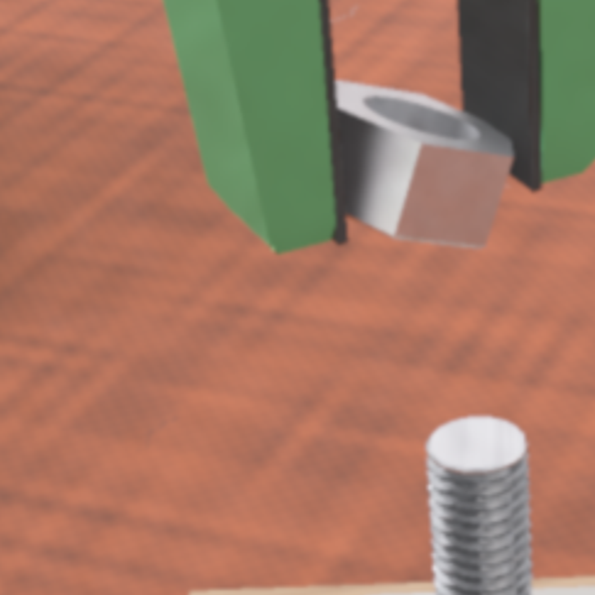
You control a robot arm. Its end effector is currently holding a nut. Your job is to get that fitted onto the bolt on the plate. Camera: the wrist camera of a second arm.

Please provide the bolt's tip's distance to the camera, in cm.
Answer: 16.2 cm
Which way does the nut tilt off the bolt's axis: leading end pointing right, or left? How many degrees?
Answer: 19.2° left
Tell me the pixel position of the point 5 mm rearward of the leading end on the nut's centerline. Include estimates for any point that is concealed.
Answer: (414, 142)
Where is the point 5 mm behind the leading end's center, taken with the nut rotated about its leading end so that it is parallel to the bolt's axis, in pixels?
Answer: (390, 144)
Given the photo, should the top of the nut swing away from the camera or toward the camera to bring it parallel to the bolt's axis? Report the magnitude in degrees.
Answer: 10.3° toward
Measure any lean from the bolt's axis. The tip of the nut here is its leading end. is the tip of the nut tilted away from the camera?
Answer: no
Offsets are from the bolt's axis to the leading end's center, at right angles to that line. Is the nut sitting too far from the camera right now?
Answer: No
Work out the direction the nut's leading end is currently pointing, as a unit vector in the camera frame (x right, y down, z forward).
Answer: [-0.30, 0.89, 0.33]
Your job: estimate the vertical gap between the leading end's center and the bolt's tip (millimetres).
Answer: 21.8
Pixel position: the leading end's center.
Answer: (394, 210)
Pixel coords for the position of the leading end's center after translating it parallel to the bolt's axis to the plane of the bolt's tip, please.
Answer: (411, 473)
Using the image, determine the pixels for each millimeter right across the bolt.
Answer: 13.1
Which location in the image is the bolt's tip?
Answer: (476, 441)
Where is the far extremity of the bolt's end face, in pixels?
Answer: (474, 415)
